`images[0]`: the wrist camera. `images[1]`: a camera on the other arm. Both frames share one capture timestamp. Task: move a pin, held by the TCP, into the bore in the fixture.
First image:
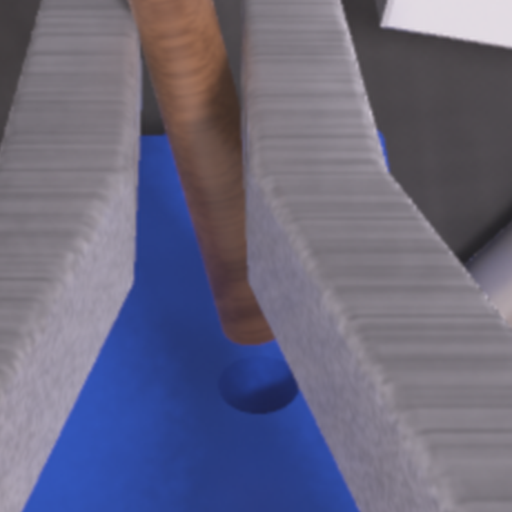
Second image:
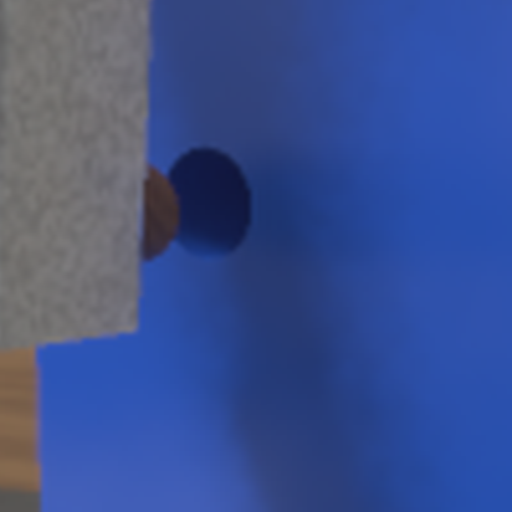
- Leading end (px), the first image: (258, 318)
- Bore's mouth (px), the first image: (258, 384)
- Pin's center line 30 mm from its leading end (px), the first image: (190, 73)
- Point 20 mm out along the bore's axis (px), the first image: (252, 227)
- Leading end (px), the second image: (132, 211)
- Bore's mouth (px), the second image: (206, 203)
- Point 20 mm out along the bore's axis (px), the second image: (27, 222)
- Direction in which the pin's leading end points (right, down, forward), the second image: [0.37, -0.20, 0.91]
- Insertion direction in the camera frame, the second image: [0.53, -0.17, 0.83]
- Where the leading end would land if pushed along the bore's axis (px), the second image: (204, 203)
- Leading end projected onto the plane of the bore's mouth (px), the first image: (261, 384)
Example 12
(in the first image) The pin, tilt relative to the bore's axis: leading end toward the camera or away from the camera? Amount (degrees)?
Toward, 1 degree
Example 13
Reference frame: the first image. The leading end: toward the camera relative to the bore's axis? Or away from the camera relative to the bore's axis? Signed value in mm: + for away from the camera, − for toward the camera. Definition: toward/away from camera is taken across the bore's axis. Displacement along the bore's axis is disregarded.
0.0
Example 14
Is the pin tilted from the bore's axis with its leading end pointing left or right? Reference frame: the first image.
Right
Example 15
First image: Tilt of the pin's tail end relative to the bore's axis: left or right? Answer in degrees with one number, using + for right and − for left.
-11
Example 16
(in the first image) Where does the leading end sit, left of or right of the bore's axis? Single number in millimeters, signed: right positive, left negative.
0.2
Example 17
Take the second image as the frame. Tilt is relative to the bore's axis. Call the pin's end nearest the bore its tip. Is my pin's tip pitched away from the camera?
Yes.
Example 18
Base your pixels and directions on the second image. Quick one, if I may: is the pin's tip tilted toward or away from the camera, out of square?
Away
